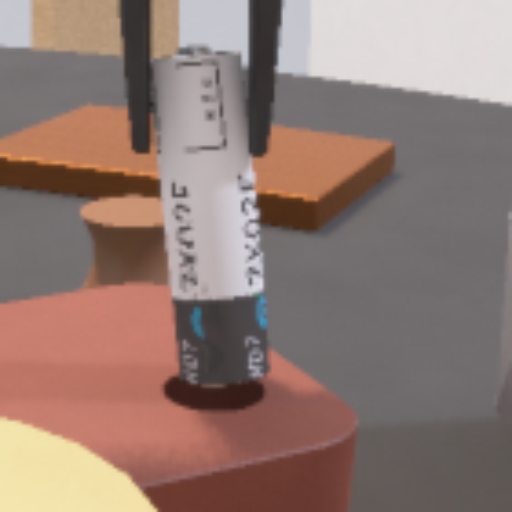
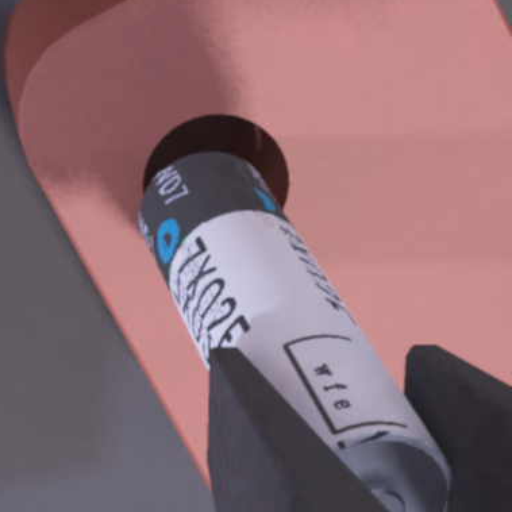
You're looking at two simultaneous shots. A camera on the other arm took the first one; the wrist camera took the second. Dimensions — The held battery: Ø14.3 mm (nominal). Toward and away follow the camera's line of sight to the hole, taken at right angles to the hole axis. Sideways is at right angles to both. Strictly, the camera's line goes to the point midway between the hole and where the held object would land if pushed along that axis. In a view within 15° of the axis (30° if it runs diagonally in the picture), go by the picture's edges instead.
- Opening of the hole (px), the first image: (214, 389)
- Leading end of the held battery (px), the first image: (224, 375)
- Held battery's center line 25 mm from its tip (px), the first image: (210, 217)
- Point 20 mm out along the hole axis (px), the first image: (217, 268)
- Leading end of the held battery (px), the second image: (202, 208)
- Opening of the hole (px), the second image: (215, 184)
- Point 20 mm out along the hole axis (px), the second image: (253, 245)
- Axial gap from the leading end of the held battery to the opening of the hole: 2 mm
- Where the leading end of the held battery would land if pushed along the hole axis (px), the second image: (199, 203)
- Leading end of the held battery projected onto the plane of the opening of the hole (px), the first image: (224, 384)

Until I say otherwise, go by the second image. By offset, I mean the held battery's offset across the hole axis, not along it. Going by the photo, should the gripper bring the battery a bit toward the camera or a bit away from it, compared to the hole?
A bit toward the camera, 1 mm.

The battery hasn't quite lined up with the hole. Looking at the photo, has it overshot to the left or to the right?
It has overshot to the left.

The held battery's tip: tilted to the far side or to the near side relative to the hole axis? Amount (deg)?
13 degrees to the near side

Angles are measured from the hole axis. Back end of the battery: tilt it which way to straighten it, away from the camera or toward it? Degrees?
Toward the camera, 13°
